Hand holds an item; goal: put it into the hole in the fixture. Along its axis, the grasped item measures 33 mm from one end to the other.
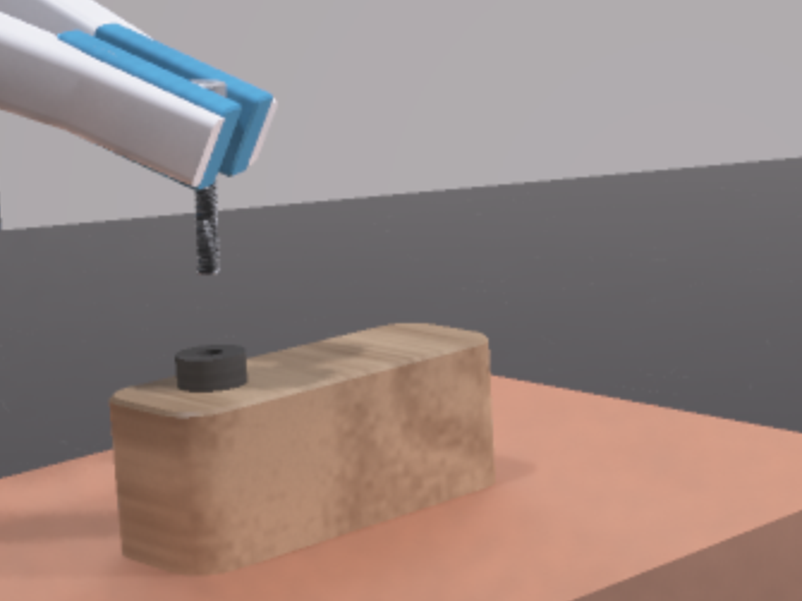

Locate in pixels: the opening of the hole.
x=210, y=352
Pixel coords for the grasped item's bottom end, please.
x=208, y=273
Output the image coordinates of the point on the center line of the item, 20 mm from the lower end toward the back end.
x=205, y=158
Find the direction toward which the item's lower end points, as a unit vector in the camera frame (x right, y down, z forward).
[-0.01, 0.98, 0.18]
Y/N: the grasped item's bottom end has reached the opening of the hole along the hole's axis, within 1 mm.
no
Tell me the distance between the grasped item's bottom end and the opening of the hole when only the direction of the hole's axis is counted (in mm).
13.6
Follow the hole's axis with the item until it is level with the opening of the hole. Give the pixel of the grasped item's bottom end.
x=213, y=350
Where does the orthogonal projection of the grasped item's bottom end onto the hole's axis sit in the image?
x=204, y=275
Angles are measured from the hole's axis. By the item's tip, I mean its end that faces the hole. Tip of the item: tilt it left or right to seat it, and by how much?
Right by 3°
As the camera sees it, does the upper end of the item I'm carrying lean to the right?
Yes
